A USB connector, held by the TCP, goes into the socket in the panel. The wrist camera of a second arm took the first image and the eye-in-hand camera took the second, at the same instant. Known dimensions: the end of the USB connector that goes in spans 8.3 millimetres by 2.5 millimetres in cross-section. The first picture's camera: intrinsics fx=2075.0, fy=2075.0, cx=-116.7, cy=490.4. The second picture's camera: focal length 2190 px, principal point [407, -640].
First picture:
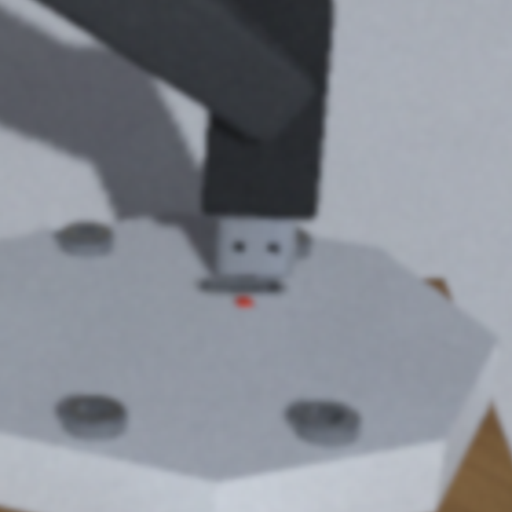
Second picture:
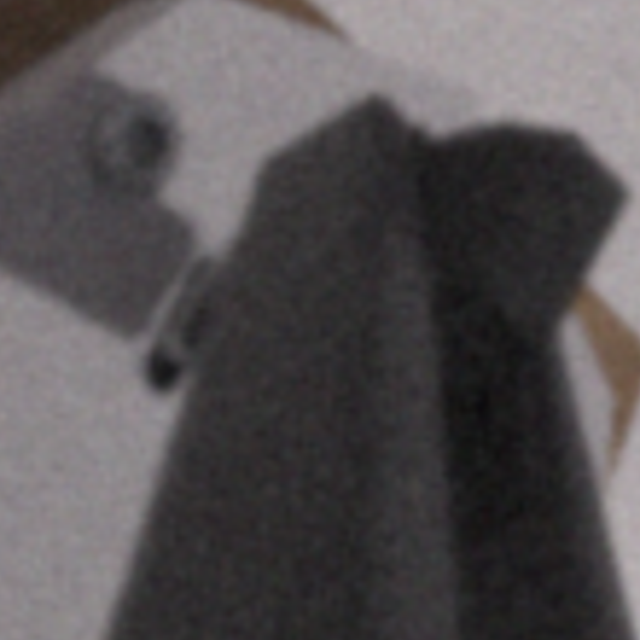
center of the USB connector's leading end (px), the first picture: [254, 273]
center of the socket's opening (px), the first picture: [240, 286]
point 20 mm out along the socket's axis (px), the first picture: [256, 111]
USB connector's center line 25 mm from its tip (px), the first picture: [271, 43]
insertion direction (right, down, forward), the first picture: [0.01, 0.86, 0.51]
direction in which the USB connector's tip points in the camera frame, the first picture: [0.00, 0.92, 0.39]
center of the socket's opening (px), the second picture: [187, 323]
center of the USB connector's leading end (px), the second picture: [205, 297]
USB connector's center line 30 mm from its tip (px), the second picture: [501, 246]
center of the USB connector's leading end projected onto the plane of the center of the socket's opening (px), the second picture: [193, 297]
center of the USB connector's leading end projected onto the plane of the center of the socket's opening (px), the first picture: [253, 284]
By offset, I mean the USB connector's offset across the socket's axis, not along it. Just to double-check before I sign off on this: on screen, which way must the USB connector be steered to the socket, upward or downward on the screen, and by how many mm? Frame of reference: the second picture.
Downward, 1.5 mm
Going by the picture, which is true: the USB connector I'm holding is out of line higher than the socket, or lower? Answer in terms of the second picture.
higher
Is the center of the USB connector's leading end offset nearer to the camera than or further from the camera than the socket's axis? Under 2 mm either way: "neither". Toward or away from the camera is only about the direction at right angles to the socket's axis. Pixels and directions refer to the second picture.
neither
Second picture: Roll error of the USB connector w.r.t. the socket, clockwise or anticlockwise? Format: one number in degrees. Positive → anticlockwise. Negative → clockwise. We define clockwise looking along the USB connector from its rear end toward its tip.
-6
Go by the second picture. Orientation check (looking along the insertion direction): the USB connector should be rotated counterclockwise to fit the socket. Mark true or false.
True
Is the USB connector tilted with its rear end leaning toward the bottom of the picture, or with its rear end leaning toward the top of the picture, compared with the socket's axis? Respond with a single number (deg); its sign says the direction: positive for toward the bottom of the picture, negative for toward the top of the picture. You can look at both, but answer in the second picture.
-4
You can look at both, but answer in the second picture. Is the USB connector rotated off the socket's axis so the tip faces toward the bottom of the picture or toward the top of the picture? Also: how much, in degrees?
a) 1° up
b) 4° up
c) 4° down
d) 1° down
c
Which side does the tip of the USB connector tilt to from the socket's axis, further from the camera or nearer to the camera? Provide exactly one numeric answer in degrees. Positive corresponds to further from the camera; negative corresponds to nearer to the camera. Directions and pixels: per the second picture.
6
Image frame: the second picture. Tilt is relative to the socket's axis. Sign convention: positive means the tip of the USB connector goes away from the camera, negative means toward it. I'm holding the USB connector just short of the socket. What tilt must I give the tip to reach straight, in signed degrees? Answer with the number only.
-6
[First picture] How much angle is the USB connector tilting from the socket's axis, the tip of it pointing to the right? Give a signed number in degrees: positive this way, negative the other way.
1
